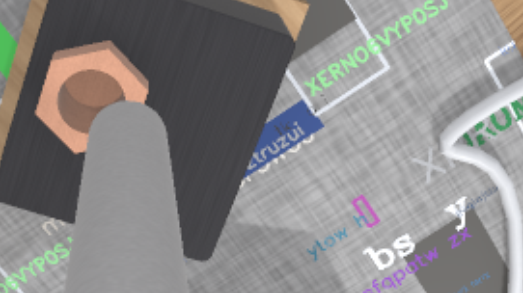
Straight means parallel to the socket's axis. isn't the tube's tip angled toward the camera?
no
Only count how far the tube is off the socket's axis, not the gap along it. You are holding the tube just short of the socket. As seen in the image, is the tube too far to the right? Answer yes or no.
Yes
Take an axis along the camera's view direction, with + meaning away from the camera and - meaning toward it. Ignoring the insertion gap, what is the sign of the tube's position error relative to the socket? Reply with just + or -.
-
